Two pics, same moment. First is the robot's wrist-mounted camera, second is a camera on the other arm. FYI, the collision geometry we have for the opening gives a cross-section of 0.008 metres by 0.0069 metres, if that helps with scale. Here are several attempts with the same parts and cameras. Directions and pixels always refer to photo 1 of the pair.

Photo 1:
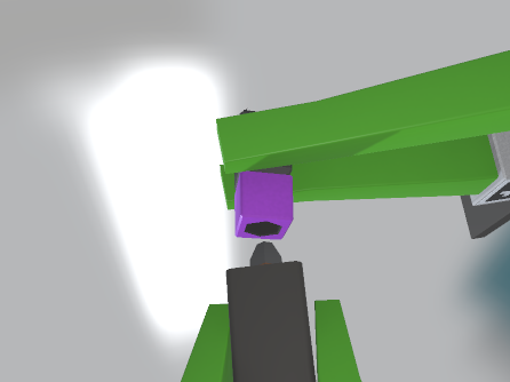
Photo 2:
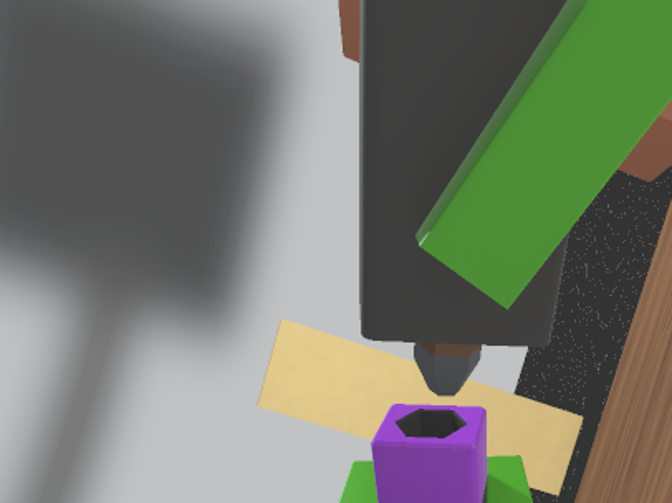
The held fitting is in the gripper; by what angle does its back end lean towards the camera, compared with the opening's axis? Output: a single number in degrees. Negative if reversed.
7
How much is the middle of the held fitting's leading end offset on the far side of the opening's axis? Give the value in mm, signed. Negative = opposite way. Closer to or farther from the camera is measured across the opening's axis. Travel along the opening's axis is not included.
-1.8
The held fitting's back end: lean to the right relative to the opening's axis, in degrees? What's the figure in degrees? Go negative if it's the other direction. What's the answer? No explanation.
4
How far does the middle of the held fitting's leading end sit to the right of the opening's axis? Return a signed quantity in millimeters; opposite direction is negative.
0.3
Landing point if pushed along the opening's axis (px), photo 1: [264, 225]

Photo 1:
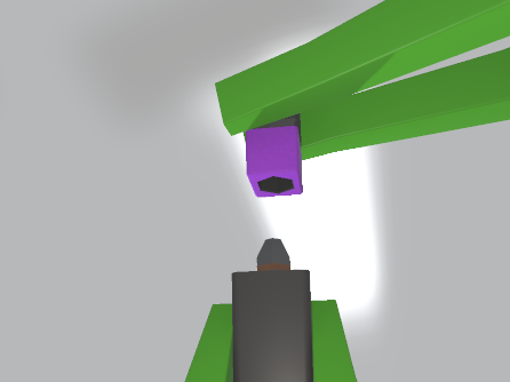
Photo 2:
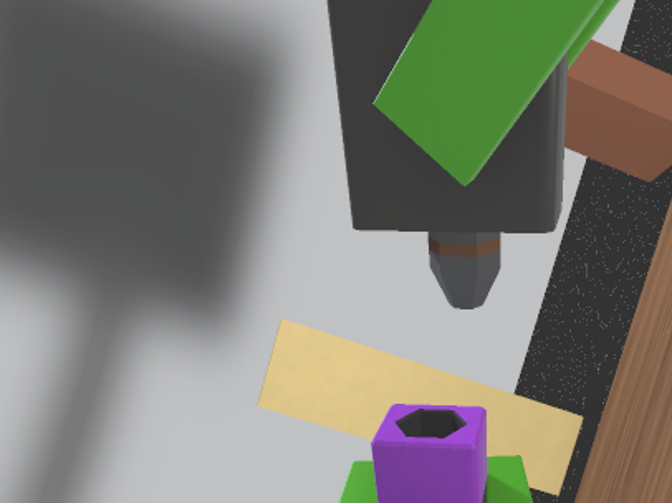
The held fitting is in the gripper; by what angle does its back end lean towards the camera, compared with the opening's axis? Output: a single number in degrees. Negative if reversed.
0
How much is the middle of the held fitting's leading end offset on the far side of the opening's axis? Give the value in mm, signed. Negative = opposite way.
-4.4
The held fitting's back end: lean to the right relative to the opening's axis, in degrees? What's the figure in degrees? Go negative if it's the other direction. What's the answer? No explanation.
0
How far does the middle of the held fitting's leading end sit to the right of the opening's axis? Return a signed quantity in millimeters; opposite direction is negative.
-0.9
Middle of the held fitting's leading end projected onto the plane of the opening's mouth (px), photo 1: [271, 175]

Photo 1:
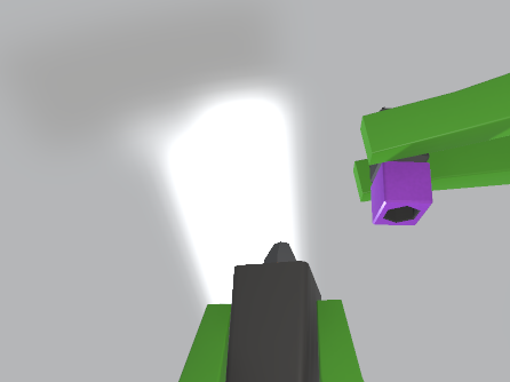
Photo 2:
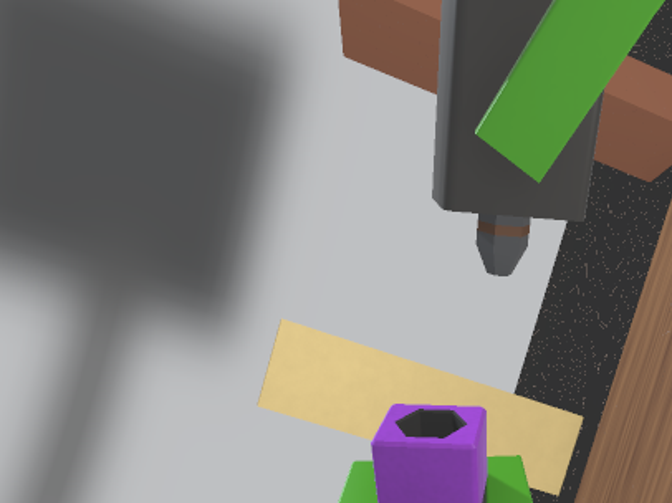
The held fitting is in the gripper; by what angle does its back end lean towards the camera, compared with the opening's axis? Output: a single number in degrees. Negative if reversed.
6
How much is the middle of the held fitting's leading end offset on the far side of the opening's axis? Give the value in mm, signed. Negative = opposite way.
-10.9
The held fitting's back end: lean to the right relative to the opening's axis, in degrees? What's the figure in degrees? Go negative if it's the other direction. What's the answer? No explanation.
-2
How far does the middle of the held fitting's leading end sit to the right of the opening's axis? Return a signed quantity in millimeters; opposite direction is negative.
-25.9
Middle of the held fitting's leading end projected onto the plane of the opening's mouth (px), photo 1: [281, 199]

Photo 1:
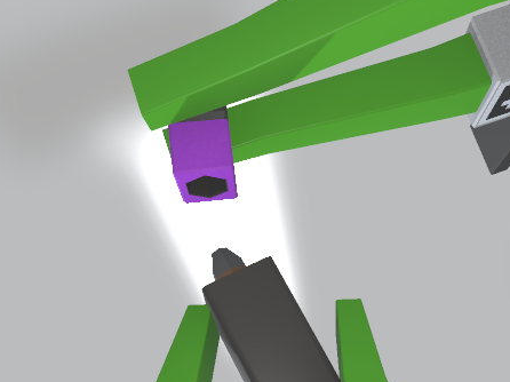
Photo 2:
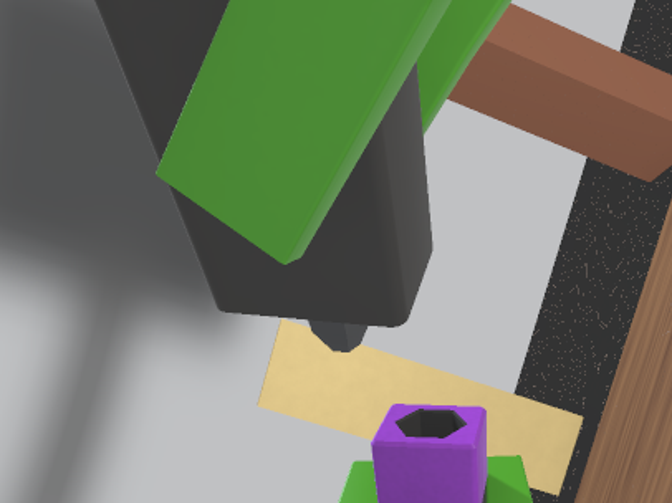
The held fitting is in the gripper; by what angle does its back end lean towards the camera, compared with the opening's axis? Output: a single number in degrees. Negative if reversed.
3
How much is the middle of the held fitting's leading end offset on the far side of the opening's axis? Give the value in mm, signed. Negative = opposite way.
8.9
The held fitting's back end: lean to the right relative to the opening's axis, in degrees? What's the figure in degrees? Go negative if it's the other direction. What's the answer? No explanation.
20
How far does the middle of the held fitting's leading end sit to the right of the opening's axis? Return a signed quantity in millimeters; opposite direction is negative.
0.7
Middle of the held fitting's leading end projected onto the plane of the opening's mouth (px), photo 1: [213, 208]

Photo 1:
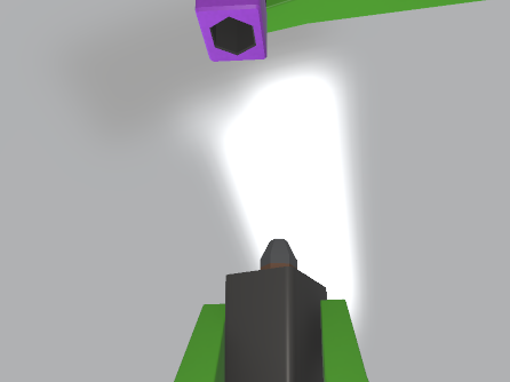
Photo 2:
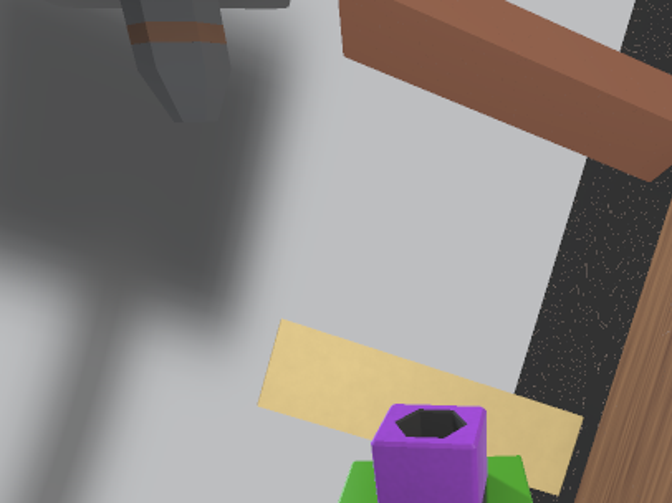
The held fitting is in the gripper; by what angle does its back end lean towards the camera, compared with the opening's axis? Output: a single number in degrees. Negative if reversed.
-1
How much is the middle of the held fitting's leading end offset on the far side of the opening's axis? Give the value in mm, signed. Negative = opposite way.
16.7
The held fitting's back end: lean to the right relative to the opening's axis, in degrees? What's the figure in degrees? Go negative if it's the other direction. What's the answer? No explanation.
-1
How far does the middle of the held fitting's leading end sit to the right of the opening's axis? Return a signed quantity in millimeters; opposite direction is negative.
8.2
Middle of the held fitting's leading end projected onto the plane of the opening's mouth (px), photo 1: [276, 101]
